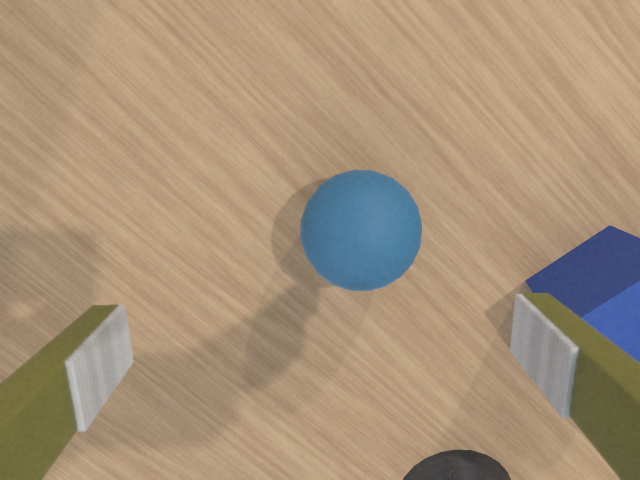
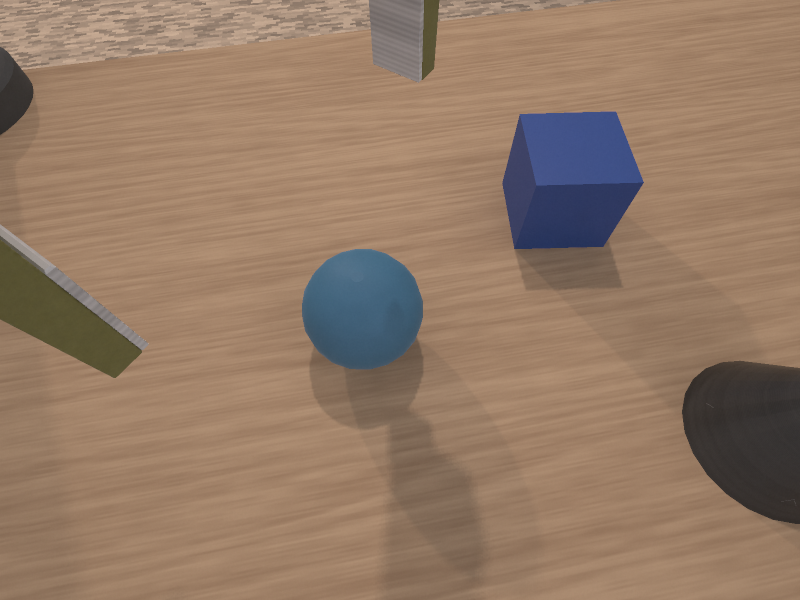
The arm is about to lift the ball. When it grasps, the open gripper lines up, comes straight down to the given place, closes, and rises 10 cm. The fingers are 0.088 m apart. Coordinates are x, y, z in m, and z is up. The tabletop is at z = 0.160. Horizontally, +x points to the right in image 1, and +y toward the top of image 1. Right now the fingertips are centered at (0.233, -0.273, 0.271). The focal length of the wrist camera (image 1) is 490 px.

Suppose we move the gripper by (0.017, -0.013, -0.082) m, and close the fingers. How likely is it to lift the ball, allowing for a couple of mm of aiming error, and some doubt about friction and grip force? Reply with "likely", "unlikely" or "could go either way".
likely
